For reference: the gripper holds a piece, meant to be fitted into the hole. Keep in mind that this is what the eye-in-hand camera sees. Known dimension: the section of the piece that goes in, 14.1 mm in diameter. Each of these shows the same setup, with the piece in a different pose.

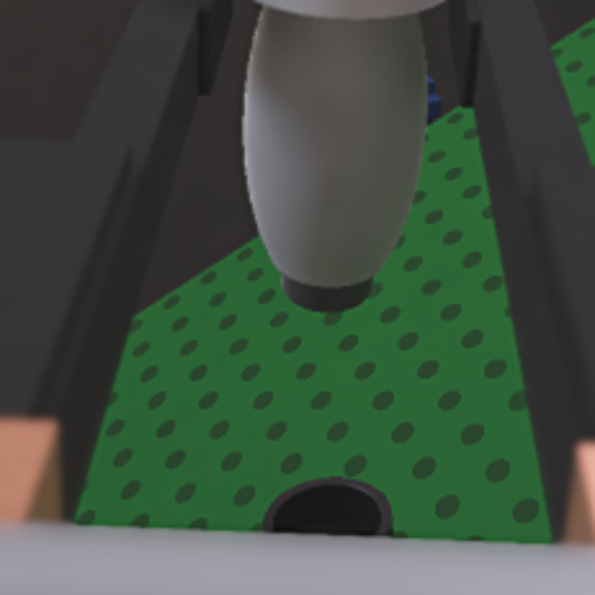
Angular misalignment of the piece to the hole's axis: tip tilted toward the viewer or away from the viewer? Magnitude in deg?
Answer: 8° away

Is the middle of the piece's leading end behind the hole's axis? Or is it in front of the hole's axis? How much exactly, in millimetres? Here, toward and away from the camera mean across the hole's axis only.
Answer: 14 mm behind

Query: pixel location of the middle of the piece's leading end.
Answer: (326, 286)

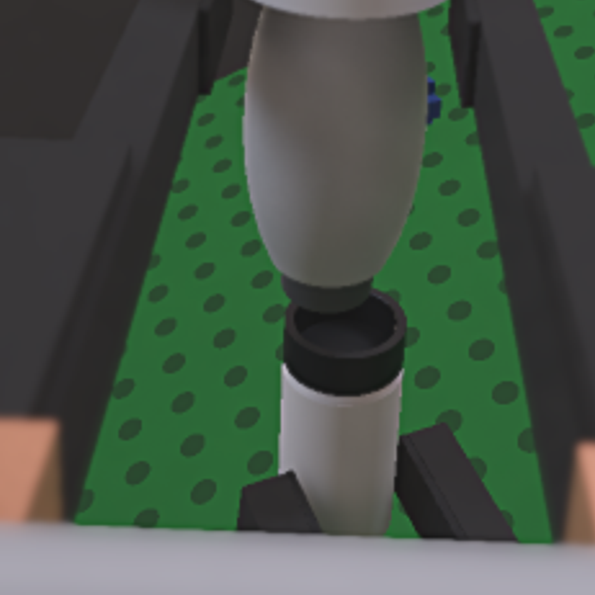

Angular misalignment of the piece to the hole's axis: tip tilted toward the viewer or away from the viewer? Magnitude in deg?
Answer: 0°

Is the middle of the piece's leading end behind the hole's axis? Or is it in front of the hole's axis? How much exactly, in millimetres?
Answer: 2 mm in front

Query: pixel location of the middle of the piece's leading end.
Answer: (326, 286)

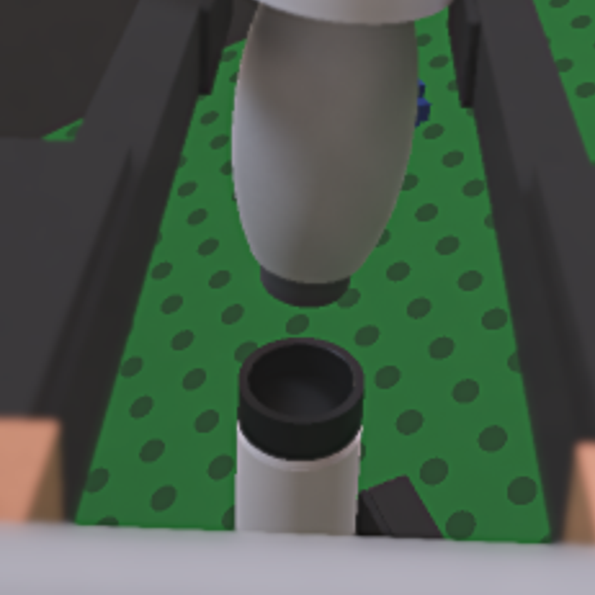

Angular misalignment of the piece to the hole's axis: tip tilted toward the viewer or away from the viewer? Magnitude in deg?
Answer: 0°

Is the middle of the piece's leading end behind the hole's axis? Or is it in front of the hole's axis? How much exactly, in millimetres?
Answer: 8 mm behind

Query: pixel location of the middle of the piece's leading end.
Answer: (304, 280)

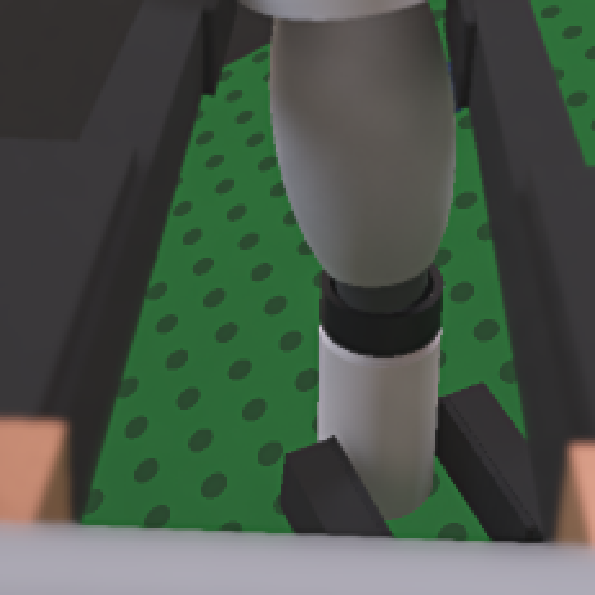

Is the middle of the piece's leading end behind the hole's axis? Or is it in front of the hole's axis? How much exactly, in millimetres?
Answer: 3 mm in front

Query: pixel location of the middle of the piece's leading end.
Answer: (382, 285)

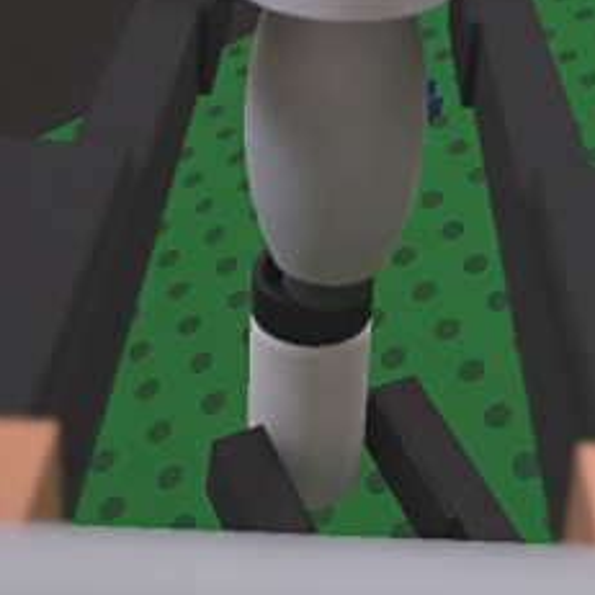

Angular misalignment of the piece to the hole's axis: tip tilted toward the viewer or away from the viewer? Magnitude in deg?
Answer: 1° away

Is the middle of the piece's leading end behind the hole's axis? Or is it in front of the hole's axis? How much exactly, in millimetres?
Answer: 4 mm in front

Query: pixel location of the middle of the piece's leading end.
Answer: (328, 283)

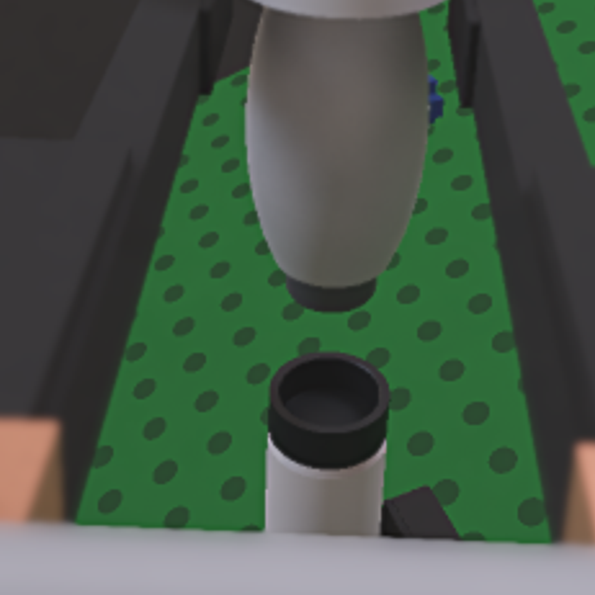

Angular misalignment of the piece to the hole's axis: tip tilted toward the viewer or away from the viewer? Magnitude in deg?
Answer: 0°

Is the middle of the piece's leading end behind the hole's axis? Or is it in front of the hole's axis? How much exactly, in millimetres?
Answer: 0 mm

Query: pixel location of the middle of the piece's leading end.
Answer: (331, 286)

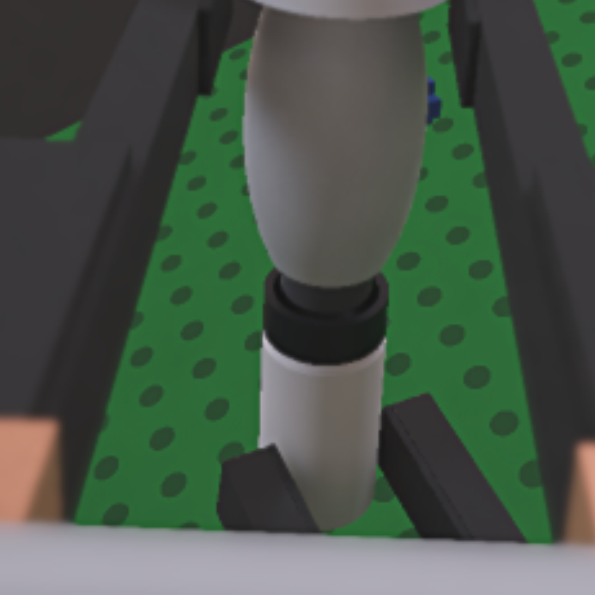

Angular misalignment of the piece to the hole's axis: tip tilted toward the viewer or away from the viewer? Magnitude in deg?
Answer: 0°

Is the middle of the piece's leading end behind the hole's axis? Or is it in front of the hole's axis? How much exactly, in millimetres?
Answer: 0 mm

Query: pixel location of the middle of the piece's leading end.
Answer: (326, 286)

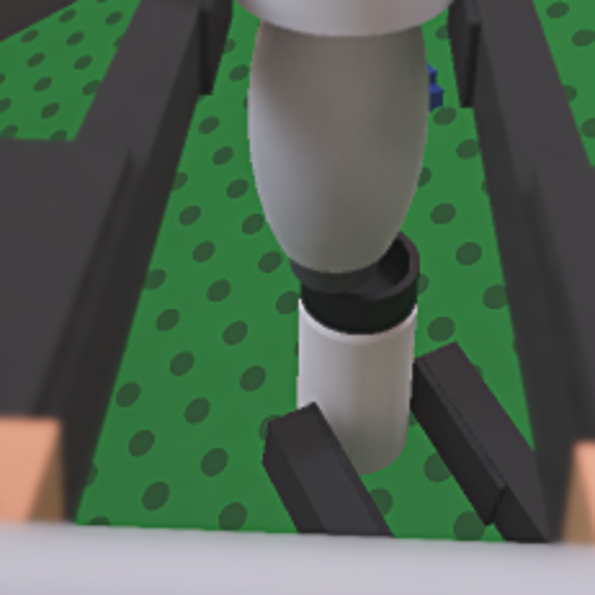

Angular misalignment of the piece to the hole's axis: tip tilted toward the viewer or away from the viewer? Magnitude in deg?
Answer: 0°

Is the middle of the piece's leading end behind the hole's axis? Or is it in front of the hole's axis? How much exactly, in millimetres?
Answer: 2 mm in front

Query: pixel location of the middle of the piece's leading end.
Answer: (333, 264)
